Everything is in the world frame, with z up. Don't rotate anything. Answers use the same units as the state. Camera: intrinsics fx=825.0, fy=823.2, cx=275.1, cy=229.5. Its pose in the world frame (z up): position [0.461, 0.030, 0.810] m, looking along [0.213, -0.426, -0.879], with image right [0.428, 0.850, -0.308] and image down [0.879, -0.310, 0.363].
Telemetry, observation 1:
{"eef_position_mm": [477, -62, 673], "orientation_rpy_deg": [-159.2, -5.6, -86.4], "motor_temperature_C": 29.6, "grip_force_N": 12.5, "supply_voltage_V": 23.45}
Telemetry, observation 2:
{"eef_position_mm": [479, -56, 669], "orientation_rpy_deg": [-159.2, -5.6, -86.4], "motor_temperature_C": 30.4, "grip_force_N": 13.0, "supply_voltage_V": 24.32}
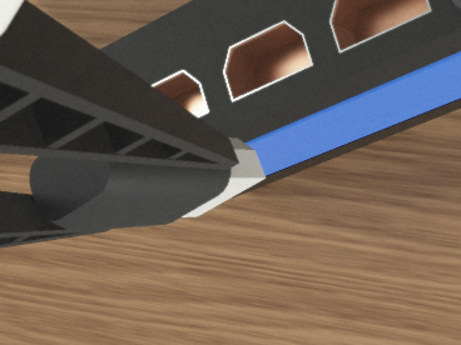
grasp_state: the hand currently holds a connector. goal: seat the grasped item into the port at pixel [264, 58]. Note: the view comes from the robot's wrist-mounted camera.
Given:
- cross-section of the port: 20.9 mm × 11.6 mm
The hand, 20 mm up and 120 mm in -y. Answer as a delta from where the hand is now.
[0, -120, 20]

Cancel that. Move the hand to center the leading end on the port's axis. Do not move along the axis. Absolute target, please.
[456, -44, 660]
